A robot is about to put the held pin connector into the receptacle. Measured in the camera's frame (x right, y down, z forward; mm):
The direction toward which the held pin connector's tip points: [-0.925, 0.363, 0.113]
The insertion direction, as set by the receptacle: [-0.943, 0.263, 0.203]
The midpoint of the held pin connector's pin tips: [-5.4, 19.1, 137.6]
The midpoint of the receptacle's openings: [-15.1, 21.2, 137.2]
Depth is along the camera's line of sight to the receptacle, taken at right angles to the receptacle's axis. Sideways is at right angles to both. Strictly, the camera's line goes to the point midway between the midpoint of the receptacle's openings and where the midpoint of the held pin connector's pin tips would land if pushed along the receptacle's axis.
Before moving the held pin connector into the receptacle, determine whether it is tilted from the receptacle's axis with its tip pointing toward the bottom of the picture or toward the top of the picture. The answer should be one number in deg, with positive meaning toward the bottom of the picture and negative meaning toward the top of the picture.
6
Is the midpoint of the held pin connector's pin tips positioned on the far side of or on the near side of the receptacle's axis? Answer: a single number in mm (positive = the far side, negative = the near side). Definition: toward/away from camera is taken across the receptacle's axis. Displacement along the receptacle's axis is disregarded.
2.5
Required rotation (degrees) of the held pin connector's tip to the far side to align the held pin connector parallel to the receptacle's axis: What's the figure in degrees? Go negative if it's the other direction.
4
